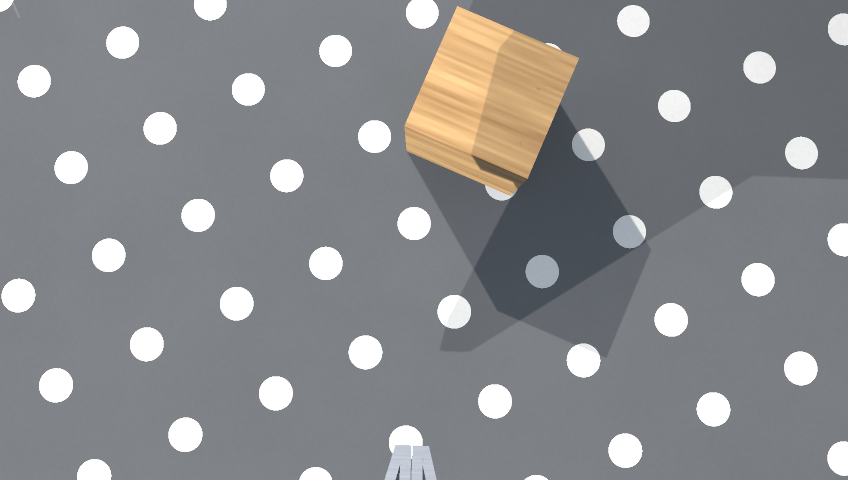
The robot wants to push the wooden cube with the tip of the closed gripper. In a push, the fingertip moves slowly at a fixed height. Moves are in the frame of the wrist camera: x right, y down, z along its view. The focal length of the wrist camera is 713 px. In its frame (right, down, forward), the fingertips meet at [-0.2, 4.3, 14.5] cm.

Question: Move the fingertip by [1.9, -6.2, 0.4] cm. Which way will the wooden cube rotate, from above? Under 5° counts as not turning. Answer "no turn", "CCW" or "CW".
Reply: CCW

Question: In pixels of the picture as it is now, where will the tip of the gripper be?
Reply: [501, 148]

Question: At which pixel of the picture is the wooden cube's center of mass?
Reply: [485, 108]
